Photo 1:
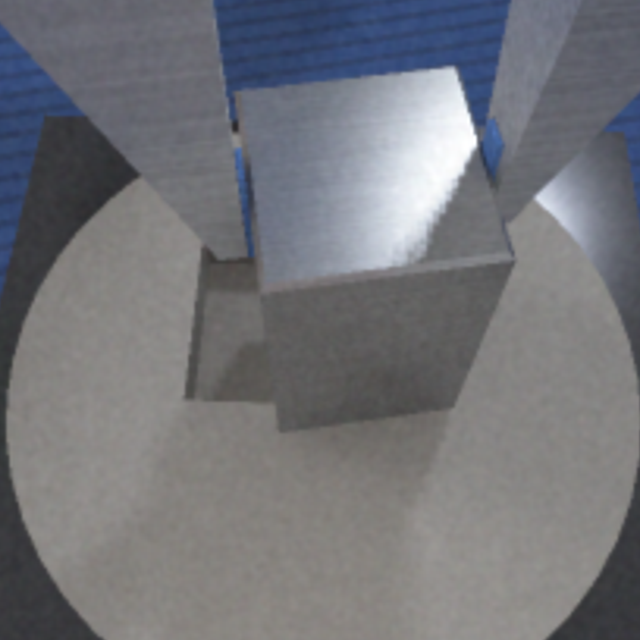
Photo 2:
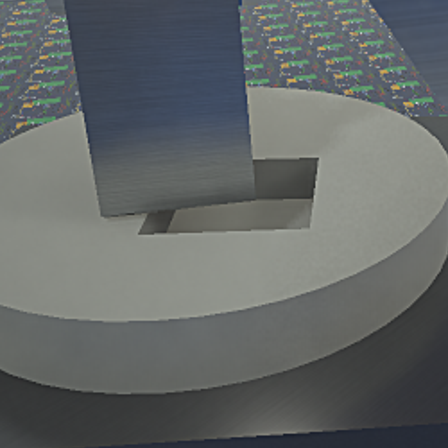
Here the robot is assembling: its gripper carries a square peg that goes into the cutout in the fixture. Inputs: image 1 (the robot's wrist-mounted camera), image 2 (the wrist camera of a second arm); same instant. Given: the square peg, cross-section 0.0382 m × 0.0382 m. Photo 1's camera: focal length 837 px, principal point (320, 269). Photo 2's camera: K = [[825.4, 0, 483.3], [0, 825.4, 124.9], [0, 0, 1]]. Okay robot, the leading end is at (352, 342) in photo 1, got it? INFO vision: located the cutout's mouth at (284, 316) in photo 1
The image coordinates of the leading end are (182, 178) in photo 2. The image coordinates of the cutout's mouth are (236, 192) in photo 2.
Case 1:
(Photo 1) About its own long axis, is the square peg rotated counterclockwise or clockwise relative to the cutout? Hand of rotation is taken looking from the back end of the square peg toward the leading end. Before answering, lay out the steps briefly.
Across its leading end, its midline runs from (273, 352) to (429, 331)
Matched to the cutout, that would run from (272, 339) to (431, 344)
So it's rolled about 10° counterclockwise
Final answer: Counterclockwise
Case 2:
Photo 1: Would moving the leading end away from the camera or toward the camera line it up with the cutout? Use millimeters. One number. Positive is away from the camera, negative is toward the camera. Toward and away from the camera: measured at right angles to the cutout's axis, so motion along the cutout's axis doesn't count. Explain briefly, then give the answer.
Photo 1: leading end at (352, 342), cutout at (284, 316)
Photo 2: leading end at (182, 178), cutout at (236, 192)
Let g be the gap along the axis, d the offset away from photo 1's camera, and s the offset to the right in photo 1
s ≈ 15.5 mm
In photo 1 it looks -7.1 mm out along the axis: 0.43 g + 0.9 d - 0.08 s = -7.1
In photo 2 it looks 5.6 mm out along the axis: 0.89 g - 0.45 d + 0.07 s = 5.6
Solving: g = 1.4 mm, d = -7.2 mm
Final answer: 7.2
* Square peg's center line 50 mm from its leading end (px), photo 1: (362, 227)
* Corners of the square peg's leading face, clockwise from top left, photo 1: (264, 282), (414, 263), (447, 406), (283, 429)
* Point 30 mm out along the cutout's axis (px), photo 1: (279, 252)
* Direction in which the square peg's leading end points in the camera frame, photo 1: [0.00, 0.48, 0.88]
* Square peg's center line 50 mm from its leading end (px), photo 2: (160, 5)
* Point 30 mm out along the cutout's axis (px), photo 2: (227, 91)
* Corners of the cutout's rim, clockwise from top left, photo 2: (173, 161), (318, 157), (309, 228), (137, 234)
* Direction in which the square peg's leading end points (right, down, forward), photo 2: [-0.03, 0.92, 0.39]
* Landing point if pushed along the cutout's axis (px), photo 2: (182, 183)
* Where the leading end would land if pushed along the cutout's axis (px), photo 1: (351, 344)
